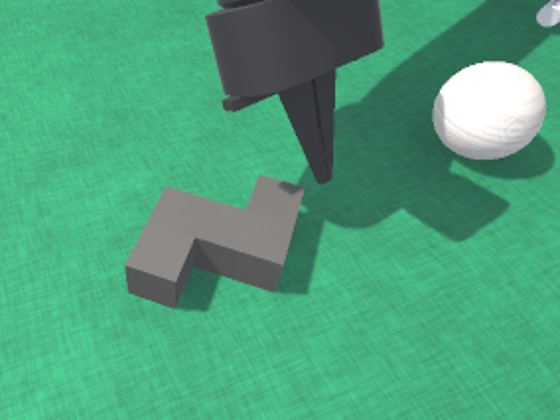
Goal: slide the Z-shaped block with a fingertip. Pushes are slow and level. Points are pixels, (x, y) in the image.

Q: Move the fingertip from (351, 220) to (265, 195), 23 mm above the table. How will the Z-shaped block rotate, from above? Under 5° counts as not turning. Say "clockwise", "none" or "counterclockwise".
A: counterclockwise
